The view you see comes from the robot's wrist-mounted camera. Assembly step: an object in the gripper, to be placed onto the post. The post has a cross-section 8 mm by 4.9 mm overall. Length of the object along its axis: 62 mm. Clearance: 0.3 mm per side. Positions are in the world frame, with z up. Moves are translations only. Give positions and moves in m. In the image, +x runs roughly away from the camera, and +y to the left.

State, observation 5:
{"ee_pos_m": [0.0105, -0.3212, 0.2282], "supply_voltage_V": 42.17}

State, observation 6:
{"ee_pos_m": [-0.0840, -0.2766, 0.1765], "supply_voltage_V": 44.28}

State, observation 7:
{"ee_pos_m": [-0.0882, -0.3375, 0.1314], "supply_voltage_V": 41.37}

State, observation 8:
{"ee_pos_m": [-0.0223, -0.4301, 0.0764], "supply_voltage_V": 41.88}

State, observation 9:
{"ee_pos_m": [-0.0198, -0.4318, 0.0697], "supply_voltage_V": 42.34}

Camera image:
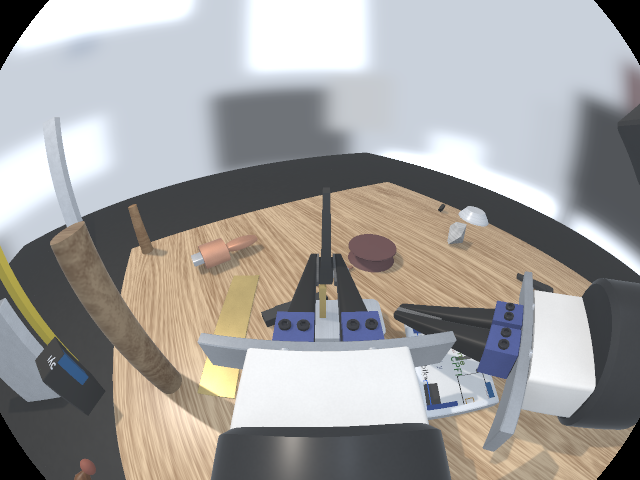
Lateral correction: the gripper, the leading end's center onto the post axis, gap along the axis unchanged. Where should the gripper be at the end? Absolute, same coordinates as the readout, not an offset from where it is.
[-0.0183, -0.4296, 0.0697]
